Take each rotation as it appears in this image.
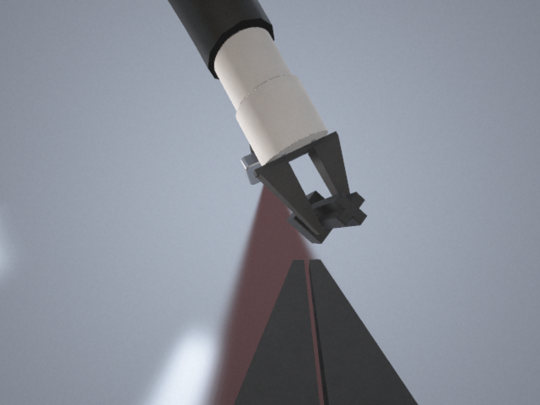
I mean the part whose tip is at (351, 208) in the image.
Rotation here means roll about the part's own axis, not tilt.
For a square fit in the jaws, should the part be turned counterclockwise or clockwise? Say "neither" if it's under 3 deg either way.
Clockwise
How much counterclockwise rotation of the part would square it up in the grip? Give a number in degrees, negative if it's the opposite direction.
-21
